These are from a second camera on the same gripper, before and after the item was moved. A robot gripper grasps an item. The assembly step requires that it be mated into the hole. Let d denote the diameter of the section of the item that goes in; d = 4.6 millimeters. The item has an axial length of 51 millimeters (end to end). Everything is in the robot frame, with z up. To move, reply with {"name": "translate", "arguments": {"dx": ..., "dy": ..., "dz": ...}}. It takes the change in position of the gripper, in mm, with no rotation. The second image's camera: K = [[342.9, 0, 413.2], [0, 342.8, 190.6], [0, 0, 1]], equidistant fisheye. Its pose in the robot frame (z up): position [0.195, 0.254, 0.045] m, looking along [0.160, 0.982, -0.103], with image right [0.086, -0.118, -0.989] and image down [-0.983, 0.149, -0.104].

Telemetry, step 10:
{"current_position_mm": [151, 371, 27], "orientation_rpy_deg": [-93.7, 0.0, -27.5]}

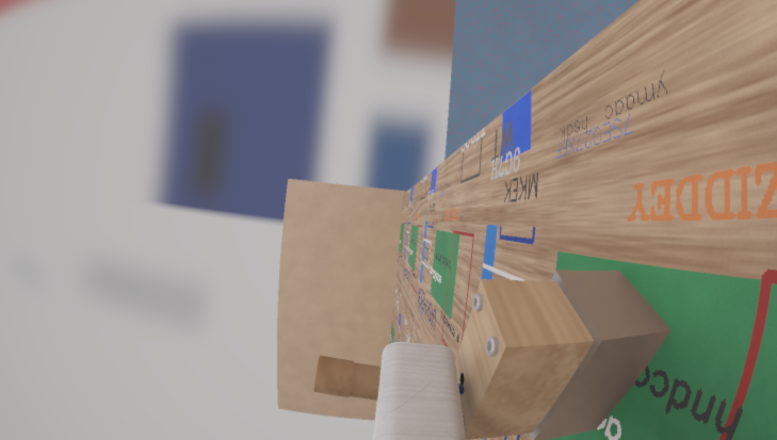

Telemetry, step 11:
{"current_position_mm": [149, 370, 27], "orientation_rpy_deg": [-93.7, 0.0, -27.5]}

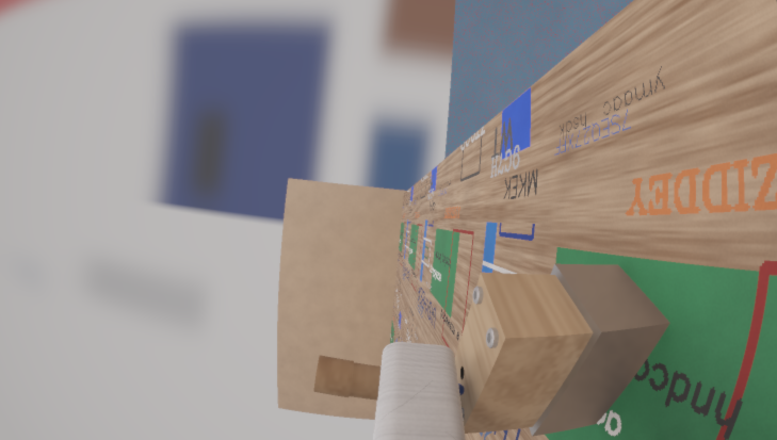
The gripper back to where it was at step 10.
{"name": "translate", "arguments": {"dx": 2, "dy": 1, "dz": 0}}
